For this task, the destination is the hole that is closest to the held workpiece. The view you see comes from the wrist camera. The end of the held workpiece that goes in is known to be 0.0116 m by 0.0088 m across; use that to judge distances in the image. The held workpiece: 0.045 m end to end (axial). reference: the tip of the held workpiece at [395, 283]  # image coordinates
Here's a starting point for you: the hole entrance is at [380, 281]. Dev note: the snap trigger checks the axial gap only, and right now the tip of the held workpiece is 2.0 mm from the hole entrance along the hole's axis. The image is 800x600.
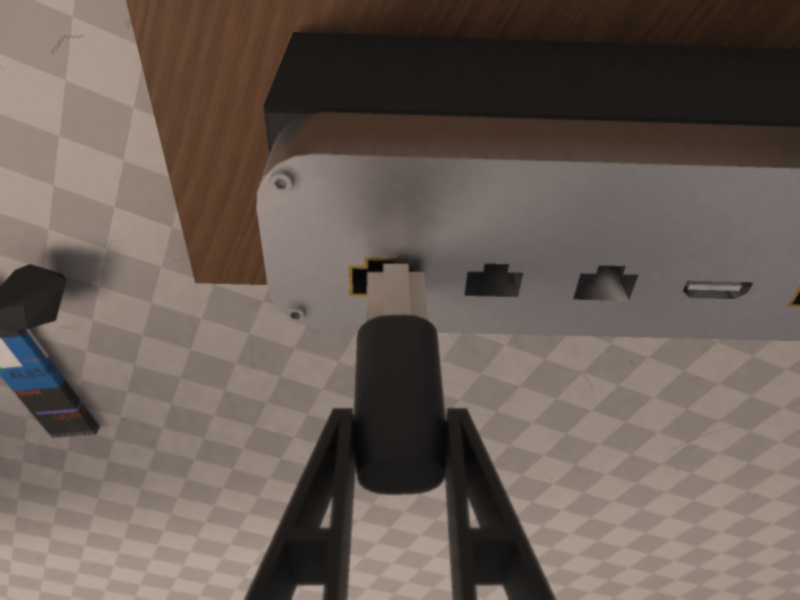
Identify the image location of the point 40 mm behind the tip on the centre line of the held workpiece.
[400, 449]
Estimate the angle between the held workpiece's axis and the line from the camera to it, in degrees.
42°
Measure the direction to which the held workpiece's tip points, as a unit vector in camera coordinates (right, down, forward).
[-0.02, -0.69, 0.72]
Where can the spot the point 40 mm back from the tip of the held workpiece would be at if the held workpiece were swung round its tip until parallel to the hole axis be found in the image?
[394, 443]
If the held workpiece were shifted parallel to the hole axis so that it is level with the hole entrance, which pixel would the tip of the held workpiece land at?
[395, 277]
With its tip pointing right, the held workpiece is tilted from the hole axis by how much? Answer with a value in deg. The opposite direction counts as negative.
-1
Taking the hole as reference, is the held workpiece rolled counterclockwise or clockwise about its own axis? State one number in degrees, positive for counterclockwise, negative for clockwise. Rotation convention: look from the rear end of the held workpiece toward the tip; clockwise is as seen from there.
+2
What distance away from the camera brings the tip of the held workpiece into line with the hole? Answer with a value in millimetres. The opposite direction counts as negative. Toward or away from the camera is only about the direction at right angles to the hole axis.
+1.3
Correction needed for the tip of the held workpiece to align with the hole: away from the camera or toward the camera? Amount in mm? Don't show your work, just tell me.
Away, 1.3 mm
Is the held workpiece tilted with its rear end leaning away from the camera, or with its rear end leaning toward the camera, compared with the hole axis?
Away
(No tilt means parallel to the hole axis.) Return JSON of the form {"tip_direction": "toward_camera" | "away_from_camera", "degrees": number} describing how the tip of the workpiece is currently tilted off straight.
{"tip_direction": "toward_camera", "degrees": 2}
